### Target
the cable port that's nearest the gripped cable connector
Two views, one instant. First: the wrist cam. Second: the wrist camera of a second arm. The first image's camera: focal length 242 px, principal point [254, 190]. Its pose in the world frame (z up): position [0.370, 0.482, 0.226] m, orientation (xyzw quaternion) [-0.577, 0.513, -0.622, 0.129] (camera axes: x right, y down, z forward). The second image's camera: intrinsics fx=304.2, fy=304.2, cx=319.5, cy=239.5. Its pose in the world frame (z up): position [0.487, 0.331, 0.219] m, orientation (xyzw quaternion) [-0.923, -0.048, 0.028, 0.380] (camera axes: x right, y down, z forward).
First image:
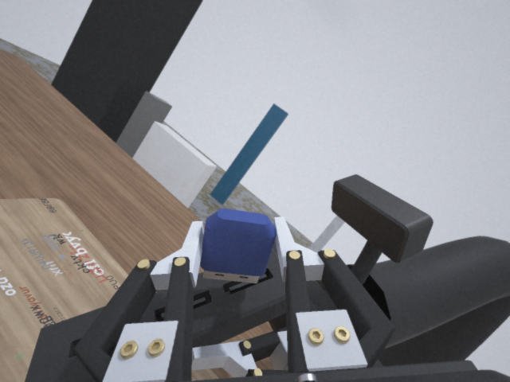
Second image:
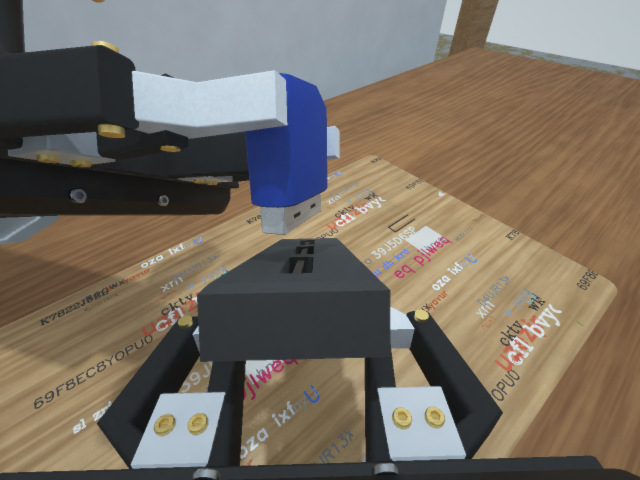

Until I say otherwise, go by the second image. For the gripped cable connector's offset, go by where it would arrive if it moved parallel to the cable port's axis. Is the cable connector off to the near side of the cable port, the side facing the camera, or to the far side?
far
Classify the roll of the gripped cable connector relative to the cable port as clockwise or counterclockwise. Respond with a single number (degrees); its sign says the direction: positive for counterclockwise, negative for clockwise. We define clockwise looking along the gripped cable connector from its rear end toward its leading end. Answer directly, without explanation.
-20.6
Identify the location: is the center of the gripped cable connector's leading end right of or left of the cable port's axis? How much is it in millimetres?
0.8 mm left
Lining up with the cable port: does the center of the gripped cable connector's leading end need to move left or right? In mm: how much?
0.8 mm right
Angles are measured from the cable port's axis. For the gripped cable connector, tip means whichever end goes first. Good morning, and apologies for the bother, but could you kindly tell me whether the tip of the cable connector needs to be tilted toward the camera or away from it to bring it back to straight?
Toward
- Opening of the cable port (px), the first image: [248, 281]
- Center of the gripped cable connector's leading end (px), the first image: [230, 275]
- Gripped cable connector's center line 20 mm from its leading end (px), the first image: [236, 248]
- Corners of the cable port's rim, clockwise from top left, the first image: [222, 284], [268, 267], [274, 277], [226, 296]
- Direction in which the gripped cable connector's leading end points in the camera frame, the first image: [-0.20, 0.88, 0.44]
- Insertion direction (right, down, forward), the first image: [0.02, 0.85, 0.53]
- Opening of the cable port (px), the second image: [298, 263]
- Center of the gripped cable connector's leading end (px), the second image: [295, 220]
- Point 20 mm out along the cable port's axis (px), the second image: [297, 195]
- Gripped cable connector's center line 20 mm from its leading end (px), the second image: [292, 157]
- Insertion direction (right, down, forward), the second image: [0.02, 1.00, 0.07]
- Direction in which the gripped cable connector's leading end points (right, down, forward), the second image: [0.02, 0.95, 0.32]
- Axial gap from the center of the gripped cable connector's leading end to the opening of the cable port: 12.5 mm
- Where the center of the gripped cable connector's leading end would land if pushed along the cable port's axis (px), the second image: [296, 258]
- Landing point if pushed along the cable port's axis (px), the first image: [232, 289]
